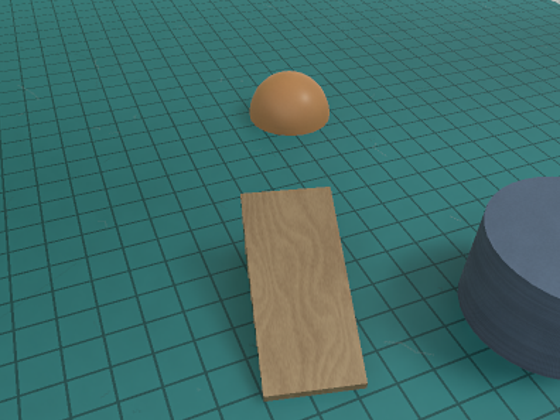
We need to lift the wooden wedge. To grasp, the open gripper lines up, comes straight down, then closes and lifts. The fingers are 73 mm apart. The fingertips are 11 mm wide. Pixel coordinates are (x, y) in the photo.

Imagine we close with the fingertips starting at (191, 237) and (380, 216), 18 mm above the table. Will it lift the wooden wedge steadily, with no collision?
Yes.
